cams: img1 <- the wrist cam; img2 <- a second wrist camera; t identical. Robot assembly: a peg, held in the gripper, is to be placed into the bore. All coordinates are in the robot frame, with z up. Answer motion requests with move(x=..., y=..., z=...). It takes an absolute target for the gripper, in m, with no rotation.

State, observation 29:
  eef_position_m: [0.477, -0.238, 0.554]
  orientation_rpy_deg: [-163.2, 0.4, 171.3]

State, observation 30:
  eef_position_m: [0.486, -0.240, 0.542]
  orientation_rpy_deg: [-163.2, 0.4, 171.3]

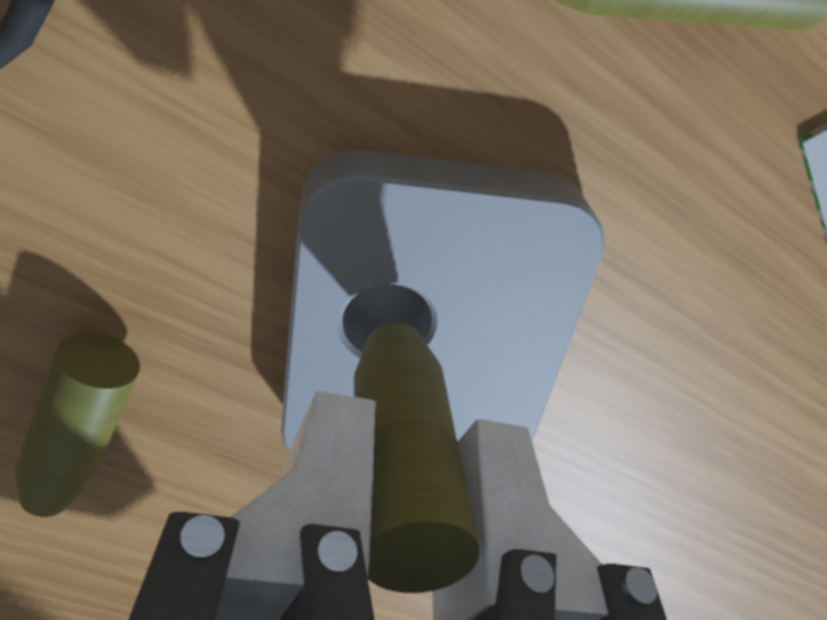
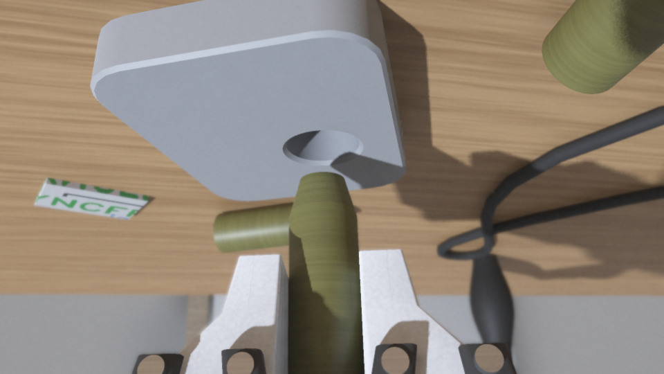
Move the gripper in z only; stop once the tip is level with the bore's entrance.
move(x=0.486, y=-0.240, z=0.534)
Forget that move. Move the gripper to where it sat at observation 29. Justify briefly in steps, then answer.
Now at [0.486, -0.240, 0.542]
Move by [-0.009, 0.002, 0.012]
x: 0.486 - 0.009 = 0.477
y: -0.240 + 0.002 = -0.238
z: 0.542 + 0.012 = 0.554
So: move(x=0.477, y=-0.238, z=0.554)
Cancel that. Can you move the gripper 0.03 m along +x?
move(x=0.516, y=-0.240, z=0.542)
